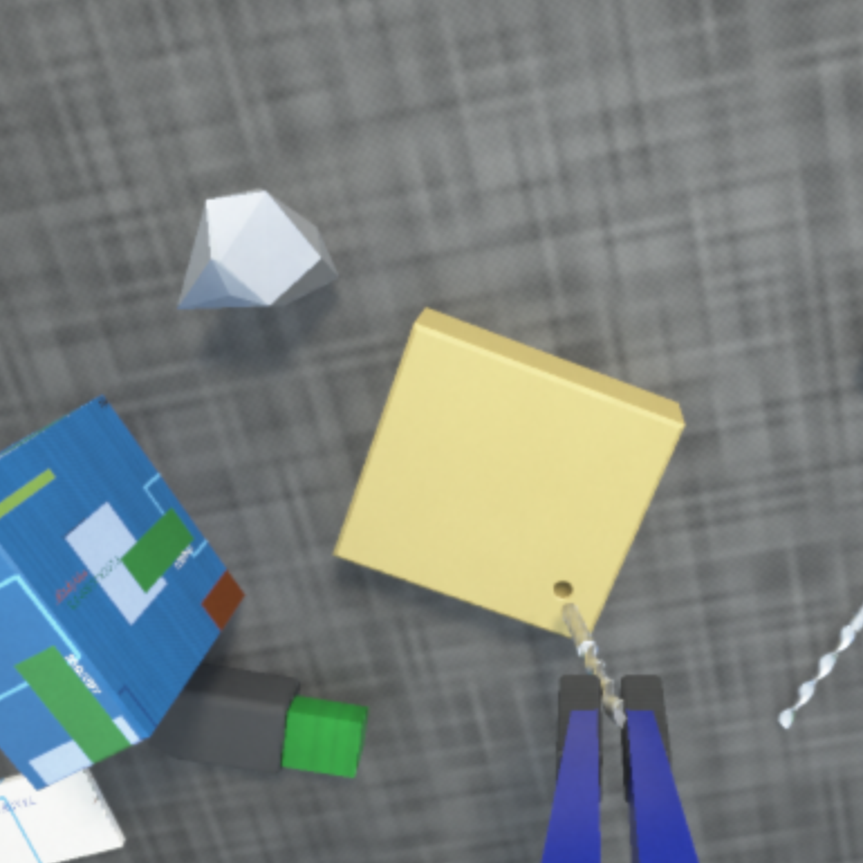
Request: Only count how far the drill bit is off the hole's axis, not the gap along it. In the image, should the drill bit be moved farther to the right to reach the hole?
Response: No

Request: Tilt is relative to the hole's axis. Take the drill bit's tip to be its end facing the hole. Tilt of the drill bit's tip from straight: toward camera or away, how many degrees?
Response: Away, 14°

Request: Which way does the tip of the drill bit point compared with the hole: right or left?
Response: Left
